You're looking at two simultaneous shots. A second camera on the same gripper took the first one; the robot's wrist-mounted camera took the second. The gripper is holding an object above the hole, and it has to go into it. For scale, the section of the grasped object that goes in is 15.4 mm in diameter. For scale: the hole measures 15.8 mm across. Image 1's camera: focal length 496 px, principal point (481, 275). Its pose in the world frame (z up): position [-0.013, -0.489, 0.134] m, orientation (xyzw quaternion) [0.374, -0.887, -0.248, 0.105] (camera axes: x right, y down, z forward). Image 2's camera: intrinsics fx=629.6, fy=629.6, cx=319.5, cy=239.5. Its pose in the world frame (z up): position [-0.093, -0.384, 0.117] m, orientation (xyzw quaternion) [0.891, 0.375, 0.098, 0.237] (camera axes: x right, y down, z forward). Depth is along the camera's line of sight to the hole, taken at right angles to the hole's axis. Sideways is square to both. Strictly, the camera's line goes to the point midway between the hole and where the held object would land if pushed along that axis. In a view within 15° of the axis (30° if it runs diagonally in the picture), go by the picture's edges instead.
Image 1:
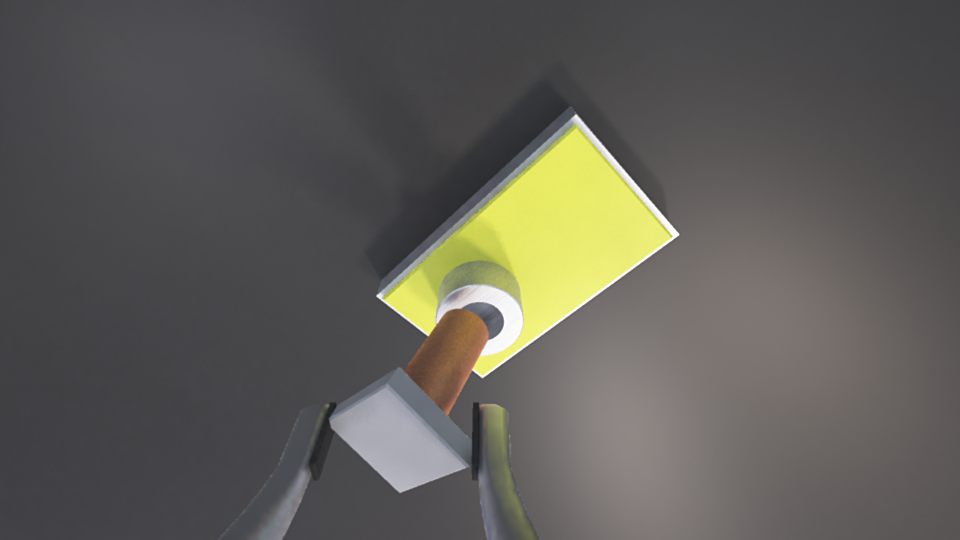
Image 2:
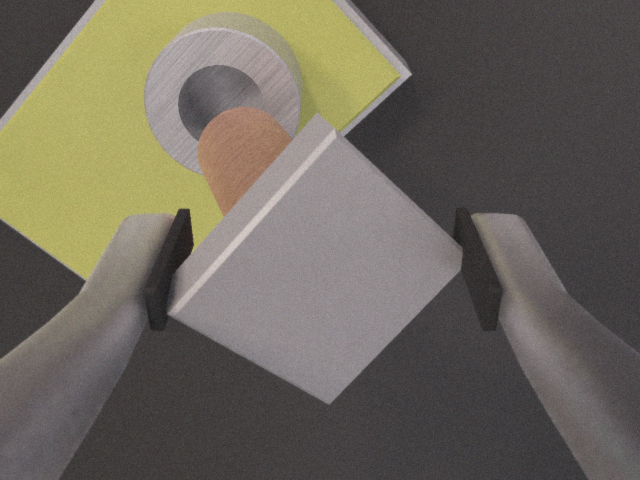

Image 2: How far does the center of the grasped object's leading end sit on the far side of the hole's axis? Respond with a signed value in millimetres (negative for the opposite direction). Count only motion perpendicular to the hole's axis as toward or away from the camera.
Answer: 2
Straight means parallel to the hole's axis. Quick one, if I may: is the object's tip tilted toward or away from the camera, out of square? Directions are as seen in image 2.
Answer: Away
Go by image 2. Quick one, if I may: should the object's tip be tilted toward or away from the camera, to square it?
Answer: Toward
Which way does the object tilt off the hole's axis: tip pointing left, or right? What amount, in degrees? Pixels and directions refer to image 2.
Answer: Left, 17.8°
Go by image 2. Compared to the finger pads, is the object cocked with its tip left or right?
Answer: Left
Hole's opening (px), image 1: (479, 322)
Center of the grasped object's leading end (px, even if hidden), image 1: (465, 328)
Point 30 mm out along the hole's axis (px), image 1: (479, 389)
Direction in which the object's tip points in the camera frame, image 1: [0.34, -0.49, 0.80]
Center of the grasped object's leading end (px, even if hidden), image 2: (241, 149)
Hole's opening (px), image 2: (222, 108)
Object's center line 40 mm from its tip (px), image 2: (318, 263)
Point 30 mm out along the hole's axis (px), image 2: (192, 176)
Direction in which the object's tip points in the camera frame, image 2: [-0.33, -0.46, 0.82]
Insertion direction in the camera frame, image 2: [0.00, -0.50, 0.87]
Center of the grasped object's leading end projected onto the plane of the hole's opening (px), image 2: (246, 131)
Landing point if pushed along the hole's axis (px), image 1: (466, 311)
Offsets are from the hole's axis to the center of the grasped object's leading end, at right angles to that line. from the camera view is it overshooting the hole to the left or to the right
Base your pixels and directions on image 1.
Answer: to the left
